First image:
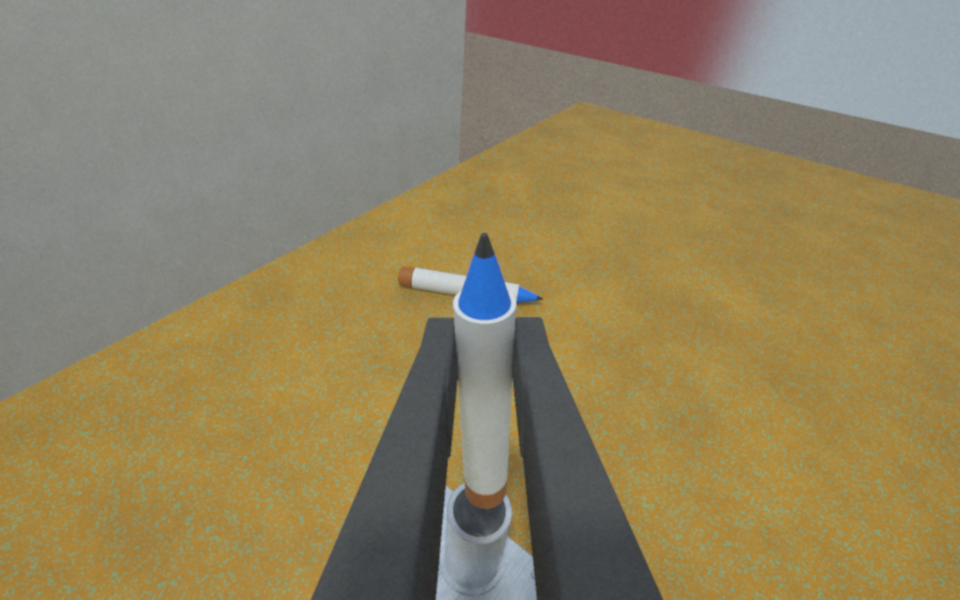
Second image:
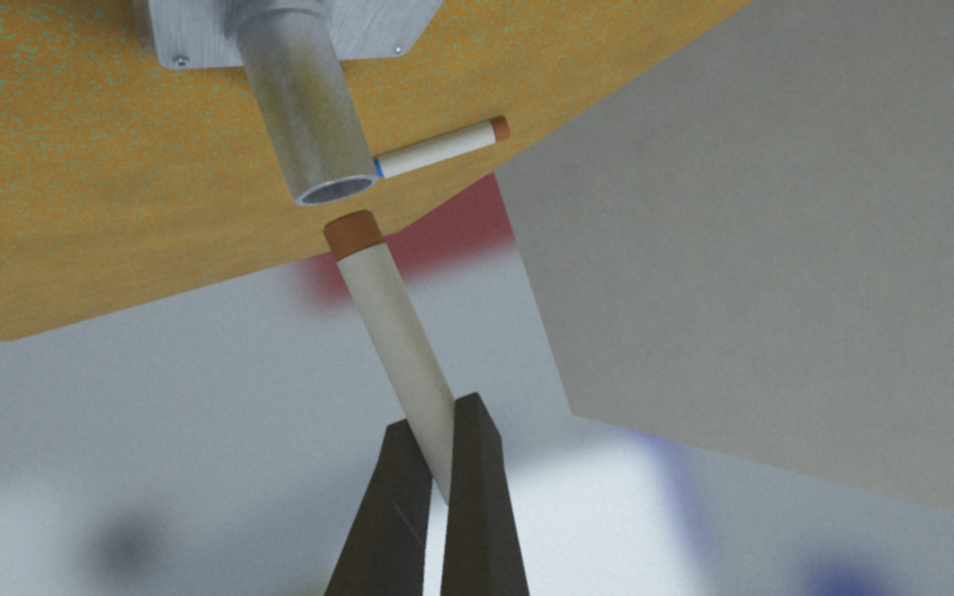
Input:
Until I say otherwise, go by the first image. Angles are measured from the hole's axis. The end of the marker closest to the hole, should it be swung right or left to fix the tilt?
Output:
It should be swung left.
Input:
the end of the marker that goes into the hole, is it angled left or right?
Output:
right
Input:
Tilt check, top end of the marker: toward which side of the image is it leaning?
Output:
Left
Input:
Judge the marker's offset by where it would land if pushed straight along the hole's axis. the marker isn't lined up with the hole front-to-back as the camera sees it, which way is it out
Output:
back, away from the camera
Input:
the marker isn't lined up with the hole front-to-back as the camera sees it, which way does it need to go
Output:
forward, toward the camera
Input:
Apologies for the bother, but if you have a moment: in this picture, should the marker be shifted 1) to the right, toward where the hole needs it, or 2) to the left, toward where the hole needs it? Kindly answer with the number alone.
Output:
2
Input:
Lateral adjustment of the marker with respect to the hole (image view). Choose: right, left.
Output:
Left
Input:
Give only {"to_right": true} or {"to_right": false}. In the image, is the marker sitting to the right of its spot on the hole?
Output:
{"to_right": true}
